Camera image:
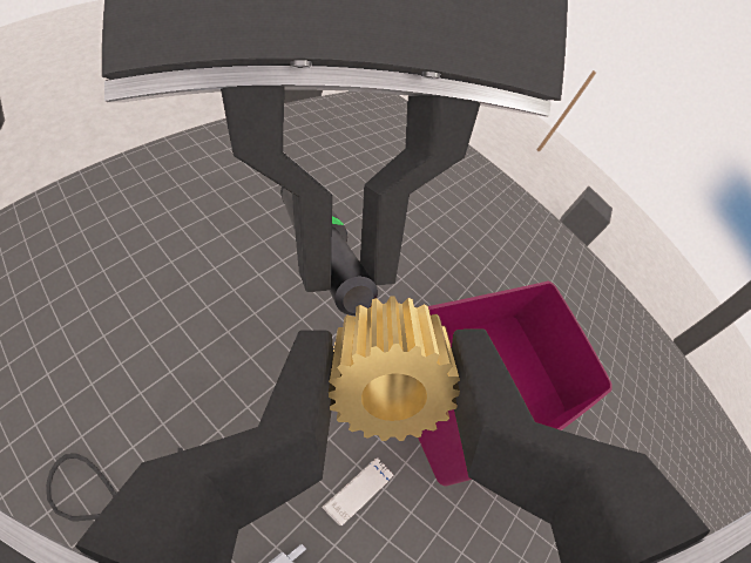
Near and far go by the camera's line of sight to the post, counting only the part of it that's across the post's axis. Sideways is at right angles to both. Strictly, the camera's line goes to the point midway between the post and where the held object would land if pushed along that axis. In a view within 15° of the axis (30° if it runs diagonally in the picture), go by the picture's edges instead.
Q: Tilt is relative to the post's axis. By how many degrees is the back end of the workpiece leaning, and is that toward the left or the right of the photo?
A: 15.7°, toward the left.
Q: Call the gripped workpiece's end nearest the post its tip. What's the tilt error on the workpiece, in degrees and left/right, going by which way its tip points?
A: 15.7° right
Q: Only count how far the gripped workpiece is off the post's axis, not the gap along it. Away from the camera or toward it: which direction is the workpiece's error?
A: Away from the camera.
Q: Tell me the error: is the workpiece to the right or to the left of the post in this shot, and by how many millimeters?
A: To the right, 1 millimeter
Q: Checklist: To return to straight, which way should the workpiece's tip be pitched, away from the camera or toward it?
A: The tip should be pitched 11.2° toward the camera.
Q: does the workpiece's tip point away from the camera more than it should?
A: yes
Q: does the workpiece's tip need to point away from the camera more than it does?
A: no
